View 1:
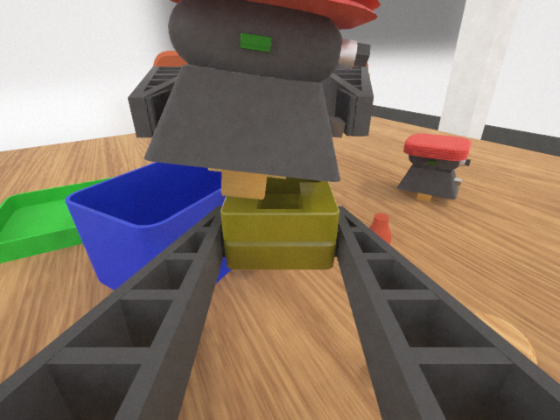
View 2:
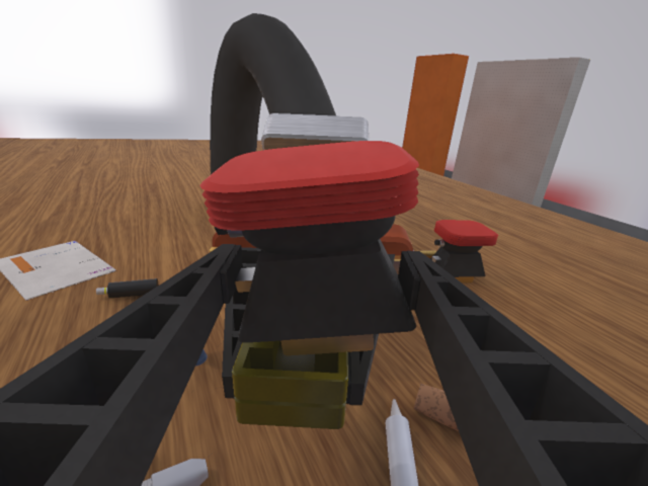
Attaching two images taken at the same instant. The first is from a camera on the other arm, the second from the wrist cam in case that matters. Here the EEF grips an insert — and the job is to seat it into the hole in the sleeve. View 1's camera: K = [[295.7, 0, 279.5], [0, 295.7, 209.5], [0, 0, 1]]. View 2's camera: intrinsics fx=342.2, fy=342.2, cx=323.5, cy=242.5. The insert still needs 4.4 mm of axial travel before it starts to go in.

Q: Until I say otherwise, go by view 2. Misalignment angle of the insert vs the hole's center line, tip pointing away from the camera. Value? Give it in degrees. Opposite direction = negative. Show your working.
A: Tip at x=328, y=325
50 mm back along its center line: x=314, y=197
If it were straight, that would be at x=335, y=195
The difference has a component of 1.1 px closer to the camera
At about 0.89 px/mm, that's 1.1 / 0.89 = 1.2 mm
Its rear end leans asin(1.2 / 50) = 1° that way, so its tip points farther from the camera
Answer: 1
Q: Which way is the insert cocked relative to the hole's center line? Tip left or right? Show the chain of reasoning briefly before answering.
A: Tip at x=328, y=325
50 mm back along its center line: x=314, y=197
If it were straight, that would be at x=335, y=195
The difference has a component of 20.8 px left
At about 3.19 px/mm, that's 20.8 / 3.19 = 6.5 mm
Its rear end leans asin(6.5 / 50) = 7° that way, so its tip points right
Answer: Right
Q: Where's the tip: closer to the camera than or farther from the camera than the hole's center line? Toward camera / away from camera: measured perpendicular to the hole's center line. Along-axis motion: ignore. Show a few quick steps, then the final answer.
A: View 2: tip at x=328, y=325, hole at x=295, y=338
View 1: tip at x=246, y=180, hole at x=280, y=188
Let g be the gap along the axis, d the offset away from view 2's camera, and s the offset to the right in view 2
s ≈ 12.1 mm
In view 2 it looks 4.5 mm out along the axis: 0.77 g + 0.63 d - 0.04 s = 4.5
In view 1 it looks 2.8 mm out along the axis: 0.91 g - 0.41 d - 0.02 s = 2.8
Solving: g = 4.5 mm, d = 2.5 mm
Answer: Farther
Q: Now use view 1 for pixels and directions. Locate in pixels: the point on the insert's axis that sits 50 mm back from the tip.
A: x=260, y=14
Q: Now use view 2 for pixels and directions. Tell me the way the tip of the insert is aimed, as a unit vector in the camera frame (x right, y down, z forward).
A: [0.09, 0.90, 0.42]
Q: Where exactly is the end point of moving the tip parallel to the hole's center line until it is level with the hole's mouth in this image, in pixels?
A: x=328, y=335
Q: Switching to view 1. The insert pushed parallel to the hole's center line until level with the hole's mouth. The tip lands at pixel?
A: x=246, y=192
